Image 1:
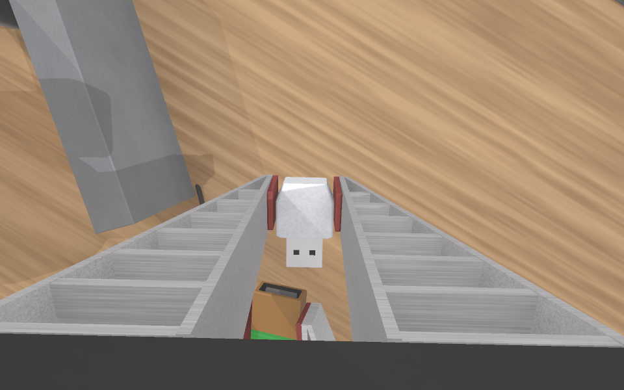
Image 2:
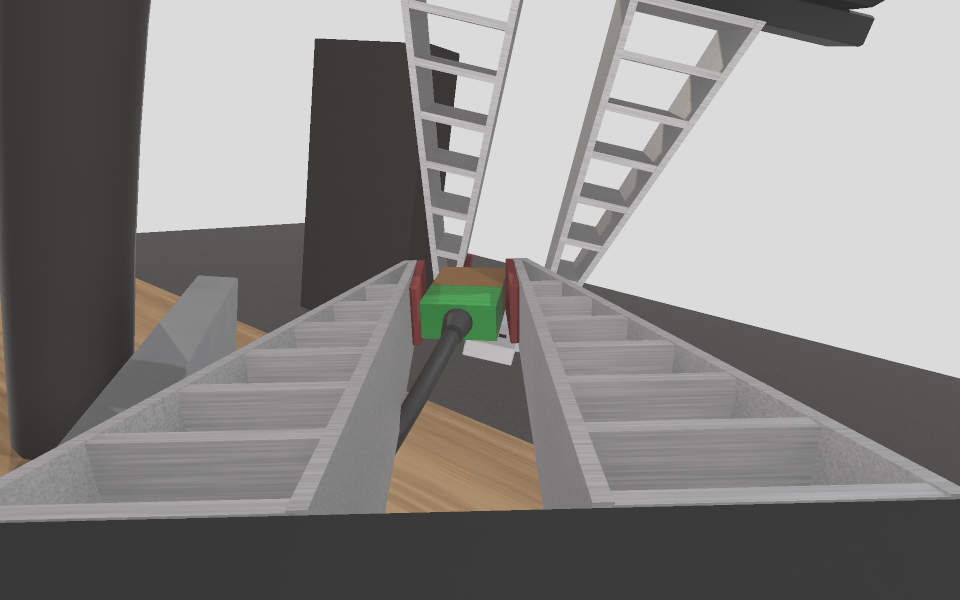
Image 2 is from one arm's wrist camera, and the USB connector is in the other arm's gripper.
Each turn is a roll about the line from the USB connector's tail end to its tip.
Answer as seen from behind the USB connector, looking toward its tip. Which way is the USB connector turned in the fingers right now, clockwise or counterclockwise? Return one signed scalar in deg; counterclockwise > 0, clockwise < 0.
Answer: 0

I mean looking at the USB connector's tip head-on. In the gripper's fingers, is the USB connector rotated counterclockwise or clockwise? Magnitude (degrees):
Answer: 0°
